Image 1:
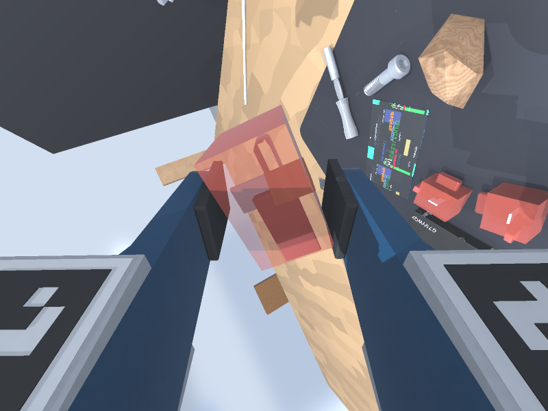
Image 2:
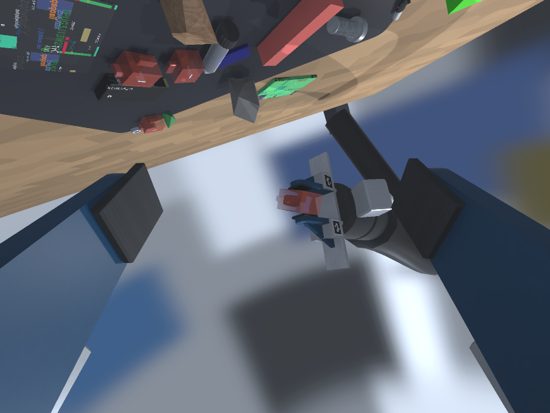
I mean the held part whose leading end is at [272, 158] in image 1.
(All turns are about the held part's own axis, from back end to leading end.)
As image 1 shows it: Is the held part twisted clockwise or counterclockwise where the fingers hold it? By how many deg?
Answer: counterclockwise, 23°

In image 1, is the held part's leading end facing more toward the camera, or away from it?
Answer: away

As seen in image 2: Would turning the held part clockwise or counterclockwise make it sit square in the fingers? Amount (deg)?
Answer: counterclockwise, 23°
